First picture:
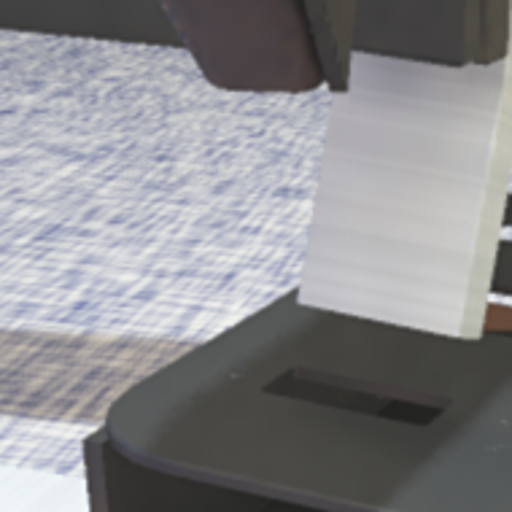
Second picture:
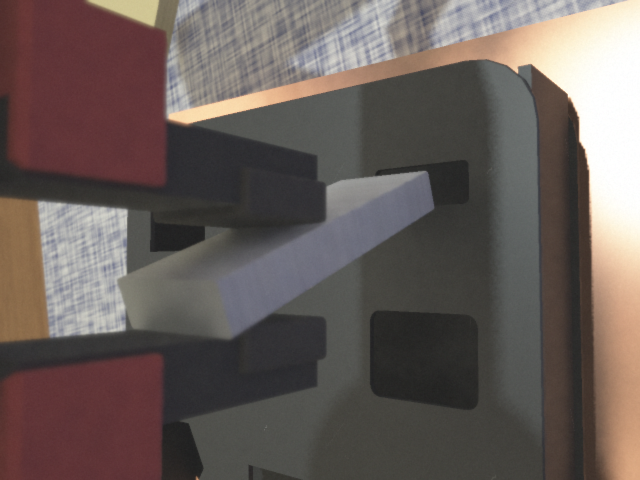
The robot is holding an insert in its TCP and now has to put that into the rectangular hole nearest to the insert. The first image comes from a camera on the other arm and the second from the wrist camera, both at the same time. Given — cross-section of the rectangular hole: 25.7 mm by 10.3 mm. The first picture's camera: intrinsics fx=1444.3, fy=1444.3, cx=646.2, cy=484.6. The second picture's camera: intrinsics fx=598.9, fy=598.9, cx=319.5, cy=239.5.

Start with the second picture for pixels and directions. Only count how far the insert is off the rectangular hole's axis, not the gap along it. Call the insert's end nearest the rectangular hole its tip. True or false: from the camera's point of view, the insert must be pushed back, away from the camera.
False

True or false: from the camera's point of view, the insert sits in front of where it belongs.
False

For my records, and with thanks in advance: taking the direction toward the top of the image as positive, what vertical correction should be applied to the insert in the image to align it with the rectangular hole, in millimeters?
+3.7 mm

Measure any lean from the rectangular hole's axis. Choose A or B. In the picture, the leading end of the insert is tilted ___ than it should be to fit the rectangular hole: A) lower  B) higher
B

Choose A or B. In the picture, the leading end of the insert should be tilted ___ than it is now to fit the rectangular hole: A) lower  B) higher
A

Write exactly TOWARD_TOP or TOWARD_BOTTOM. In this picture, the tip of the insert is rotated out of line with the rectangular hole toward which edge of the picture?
TOWARD_TOP
